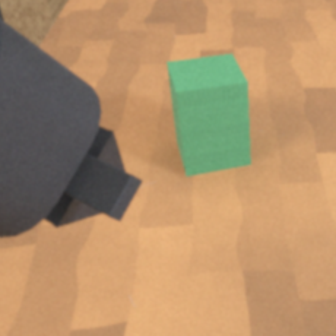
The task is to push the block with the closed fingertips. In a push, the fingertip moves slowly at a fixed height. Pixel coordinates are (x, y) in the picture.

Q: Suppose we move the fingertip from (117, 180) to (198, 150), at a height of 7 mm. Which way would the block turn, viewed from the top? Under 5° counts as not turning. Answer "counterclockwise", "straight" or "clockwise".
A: straight
